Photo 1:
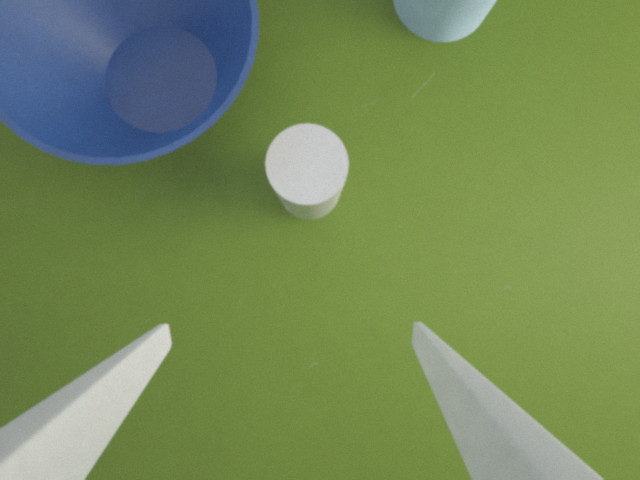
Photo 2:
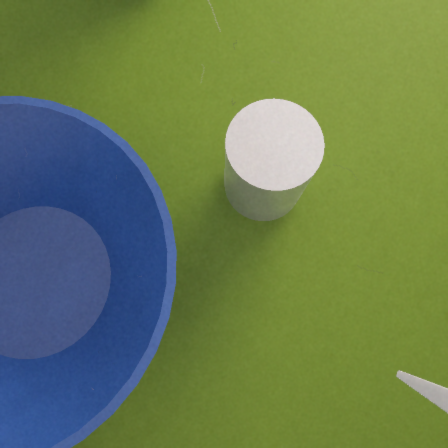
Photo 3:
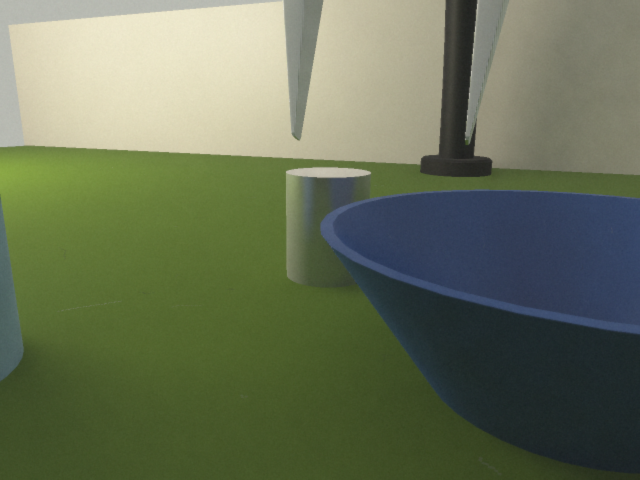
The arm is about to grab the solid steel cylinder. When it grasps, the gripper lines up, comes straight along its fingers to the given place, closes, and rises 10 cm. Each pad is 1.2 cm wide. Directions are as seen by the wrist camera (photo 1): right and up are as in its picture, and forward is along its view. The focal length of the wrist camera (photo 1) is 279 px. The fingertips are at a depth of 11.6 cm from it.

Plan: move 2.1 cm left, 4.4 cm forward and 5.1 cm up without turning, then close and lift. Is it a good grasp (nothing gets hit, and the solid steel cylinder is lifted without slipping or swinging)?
No.

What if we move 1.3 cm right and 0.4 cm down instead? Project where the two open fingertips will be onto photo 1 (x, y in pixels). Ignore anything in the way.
(200, 344) and (442, 342)

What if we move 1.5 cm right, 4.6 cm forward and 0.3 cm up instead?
(239, 301) and (412, 300)

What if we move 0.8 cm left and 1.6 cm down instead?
(150, 372) and (393, 369)

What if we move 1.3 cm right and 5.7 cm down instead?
(200, 471) and (443, 468)
